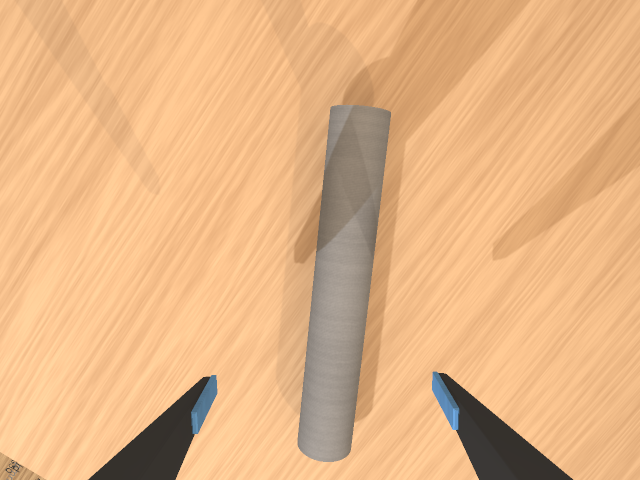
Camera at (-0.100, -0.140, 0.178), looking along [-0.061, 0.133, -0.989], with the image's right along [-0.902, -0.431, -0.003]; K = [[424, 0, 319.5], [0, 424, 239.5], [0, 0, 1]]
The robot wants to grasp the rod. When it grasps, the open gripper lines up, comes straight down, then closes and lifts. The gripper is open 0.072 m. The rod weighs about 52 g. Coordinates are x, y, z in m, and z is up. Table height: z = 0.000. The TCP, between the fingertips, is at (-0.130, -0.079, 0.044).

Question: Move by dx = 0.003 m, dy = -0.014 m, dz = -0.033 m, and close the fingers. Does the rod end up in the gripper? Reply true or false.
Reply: true
